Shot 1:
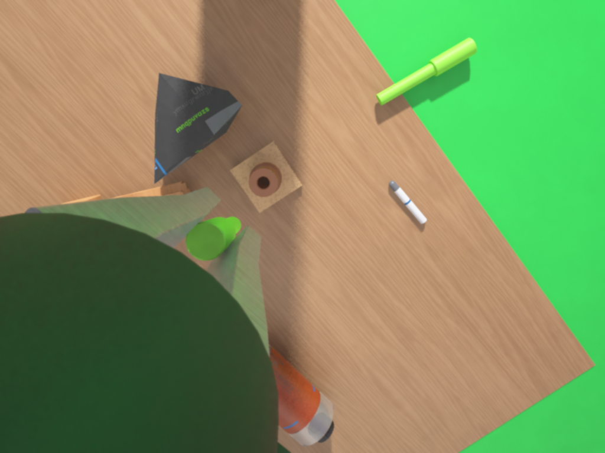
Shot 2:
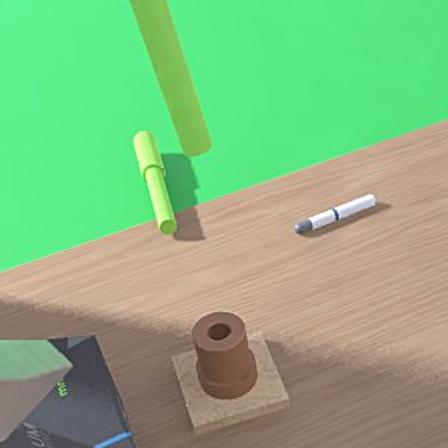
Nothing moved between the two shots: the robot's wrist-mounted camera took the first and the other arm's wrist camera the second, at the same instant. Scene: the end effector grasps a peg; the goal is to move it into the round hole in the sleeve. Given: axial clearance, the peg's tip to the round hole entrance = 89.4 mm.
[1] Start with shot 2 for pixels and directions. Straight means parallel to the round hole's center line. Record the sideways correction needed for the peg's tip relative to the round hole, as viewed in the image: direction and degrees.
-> Left, 8°

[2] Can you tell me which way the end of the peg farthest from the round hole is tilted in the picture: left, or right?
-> Left

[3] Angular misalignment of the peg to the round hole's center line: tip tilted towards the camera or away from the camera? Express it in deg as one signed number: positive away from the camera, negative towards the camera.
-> -8

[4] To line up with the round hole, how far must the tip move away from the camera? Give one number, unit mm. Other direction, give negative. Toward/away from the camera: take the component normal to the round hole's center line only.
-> 13.4

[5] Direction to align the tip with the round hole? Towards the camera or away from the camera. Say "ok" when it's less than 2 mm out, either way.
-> Away

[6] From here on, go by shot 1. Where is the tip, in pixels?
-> [232, 225]

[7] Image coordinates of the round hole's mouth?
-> [263, 182]

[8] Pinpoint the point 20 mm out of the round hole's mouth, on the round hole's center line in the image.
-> [260, 186]

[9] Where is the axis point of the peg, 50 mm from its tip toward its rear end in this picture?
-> [219, 233]

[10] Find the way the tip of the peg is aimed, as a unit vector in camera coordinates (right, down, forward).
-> [-0.07, -0.07, 0.99]

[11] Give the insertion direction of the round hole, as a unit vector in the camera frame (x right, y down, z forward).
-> [-0.02, -0.25, 0.97]

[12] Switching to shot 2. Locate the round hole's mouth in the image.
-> [218, 330]

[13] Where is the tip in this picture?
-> [198, 148]

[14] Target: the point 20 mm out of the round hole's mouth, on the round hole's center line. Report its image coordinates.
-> [210, 294]

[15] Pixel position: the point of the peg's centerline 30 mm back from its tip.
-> [161, 41]

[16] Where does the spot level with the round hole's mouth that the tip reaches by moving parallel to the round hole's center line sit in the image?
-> [236, 351]

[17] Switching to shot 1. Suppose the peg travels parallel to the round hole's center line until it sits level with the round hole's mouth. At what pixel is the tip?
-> [251, 196]
